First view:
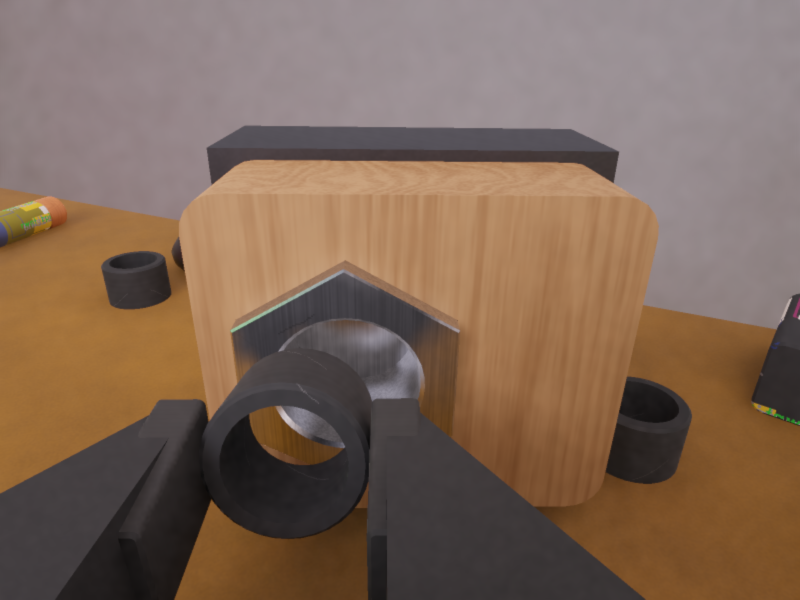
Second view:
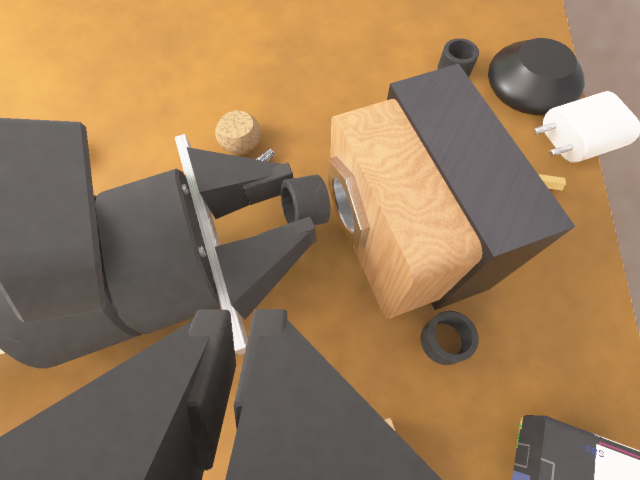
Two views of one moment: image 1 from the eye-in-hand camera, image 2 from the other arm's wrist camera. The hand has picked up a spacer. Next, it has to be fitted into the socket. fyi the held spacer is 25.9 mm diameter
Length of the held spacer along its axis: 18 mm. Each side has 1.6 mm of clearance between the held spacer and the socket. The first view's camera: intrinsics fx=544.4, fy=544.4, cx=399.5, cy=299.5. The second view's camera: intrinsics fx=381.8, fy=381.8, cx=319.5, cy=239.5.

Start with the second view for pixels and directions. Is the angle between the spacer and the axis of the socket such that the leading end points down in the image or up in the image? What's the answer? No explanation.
down
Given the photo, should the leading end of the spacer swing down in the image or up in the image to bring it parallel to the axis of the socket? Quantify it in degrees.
6° up
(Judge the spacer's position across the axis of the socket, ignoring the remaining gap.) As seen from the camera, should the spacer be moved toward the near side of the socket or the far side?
near
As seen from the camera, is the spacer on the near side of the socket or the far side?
far
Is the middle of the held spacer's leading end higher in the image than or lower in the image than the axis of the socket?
higher
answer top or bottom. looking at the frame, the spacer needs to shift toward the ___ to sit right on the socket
bottom
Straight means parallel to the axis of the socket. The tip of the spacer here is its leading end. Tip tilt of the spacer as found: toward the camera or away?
As found, the tip is tilted 11° away from the camera.
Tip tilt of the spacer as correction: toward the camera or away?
As correction, the tip should be tilted 11° toward the camera.
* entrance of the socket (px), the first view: (347, 387)
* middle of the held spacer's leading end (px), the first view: (302, 416)
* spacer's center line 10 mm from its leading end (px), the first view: (293, 442)
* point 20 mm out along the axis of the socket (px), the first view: (339, 456)
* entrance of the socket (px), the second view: (342, 205)
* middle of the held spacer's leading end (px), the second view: (320, 199)
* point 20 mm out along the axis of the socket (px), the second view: (306, 217)
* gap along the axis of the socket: 9.7 mm
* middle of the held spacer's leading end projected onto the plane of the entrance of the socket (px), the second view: (337, 193)
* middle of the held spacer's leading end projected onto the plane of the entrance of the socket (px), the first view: (309, 386)
